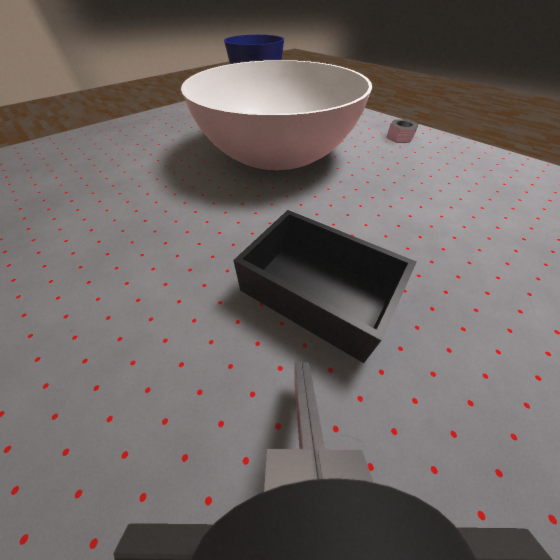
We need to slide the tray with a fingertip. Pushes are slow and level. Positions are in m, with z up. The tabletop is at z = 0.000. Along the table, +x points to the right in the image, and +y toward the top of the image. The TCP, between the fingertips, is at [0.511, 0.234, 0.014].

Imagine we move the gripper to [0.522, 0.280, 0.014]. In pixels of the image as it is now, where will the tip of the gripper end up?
[315, 299]

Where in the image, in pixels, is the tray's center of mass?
[320, 280]

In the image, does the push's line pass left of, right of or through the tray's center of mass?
Through it

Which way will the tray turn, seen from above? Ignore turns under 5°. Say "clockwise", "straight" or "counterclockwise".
straight
